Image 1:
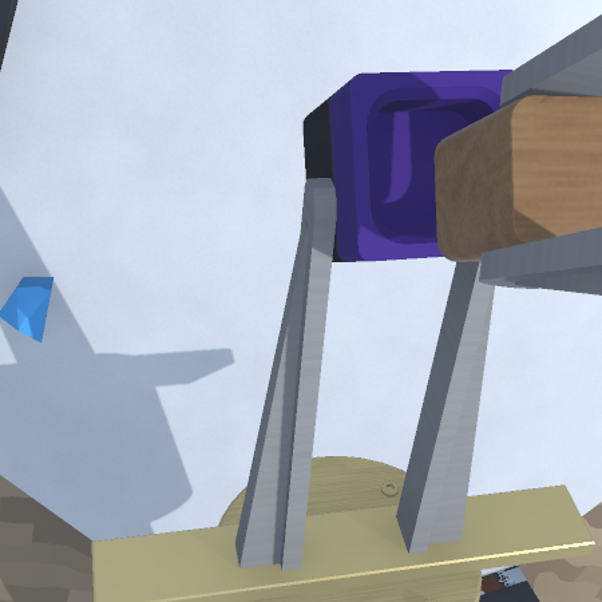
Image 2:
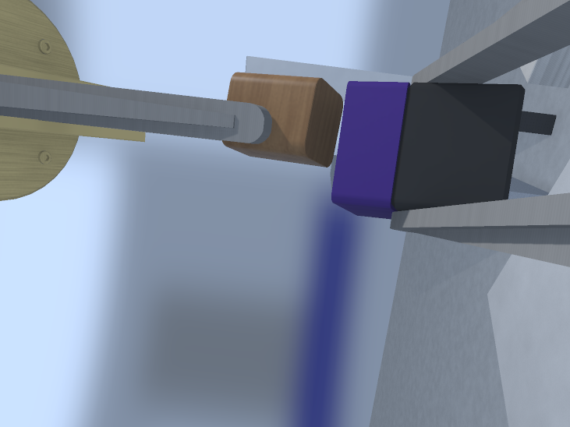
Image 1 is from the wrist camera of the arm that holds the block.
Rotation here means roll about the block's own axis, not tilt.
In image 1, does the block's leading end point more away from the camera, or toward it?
Away
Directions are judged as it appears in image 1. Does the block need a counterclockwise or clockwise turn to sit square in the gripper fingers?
Clockwise
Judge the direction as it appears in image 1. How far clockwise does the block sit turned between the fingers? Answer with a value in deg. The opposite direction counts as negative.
-9
